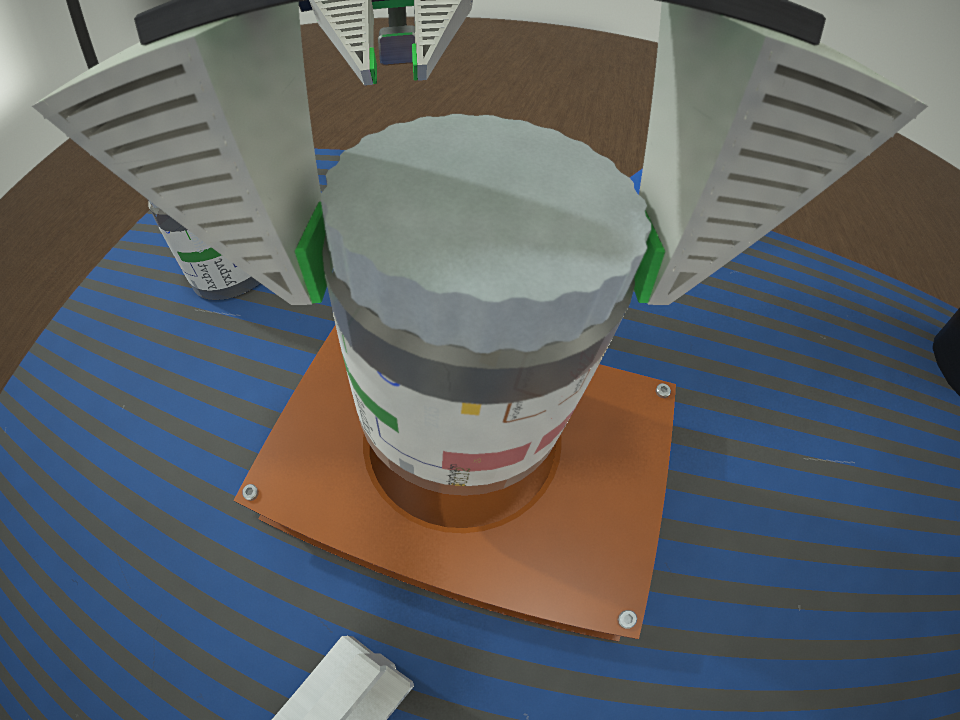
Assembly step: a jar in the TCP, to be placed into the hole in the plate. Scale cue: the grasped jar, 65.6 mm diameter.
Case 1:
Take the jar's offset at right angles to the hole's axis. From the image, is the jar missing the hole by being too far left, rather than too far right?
No
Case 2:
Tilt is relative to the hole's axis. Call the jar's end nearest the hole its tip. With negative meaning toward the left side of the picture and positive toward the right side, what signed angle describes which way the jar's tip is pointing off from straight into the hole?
-6°
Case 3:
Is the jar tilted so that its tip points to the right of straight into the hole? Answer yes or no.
no
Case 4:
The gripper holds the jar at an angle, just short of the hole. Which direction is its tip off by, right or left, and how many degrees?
Left, 6 degrees
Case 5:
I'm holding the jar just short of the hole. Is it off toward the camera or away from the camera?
It's off away from the camera.
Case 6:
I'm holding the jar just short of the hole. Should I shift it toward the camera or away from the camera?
I should shift it toward the camera.
